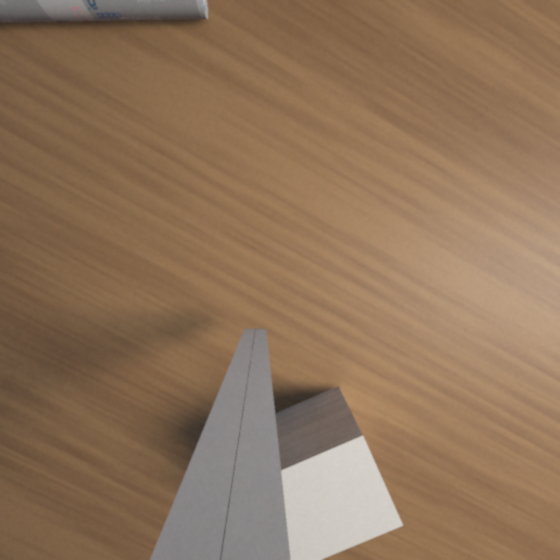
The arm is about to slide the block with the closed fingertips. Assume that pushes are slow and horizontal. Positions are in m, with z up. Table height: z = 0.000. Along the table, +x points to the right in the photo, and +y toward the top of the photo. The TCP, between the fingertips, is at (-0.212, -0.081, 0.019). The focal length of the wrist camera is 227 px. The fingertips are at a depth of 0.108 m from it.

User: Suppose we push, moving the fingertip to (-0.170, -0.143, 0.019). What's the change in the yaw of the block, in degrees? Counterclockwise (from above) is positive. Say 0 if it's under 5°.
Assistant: -33
